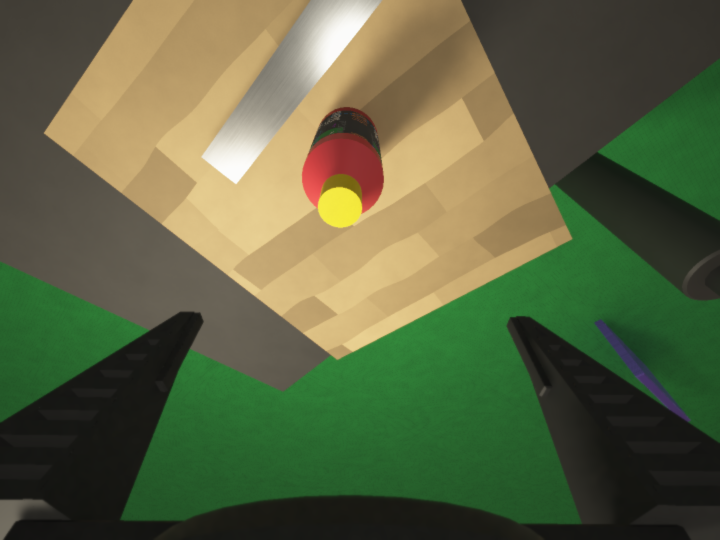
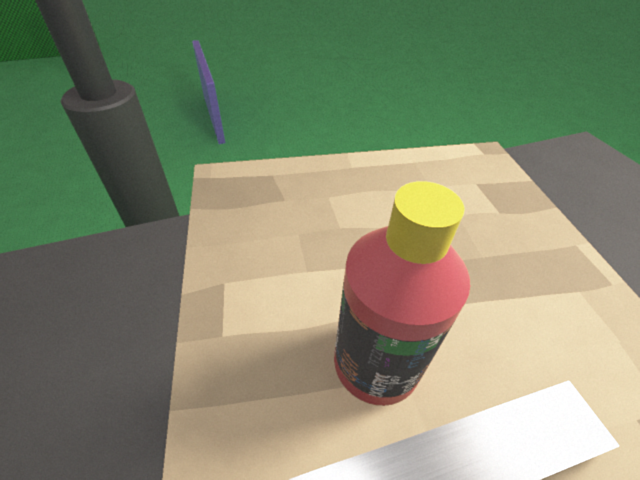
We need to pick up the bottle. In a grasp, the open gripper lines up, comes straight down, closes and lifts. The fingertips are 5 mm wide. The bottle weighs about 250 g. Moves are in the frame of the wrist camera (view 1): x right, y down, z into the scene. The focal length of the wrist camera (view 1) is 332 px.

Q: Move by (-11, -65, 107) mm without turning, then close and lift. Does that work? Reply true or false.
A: true

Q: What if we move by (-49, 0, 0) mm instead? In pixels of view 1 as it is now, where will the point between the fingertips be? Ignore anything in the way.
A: (214, 318)

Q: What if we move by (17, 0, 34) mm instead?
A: (394, 307)
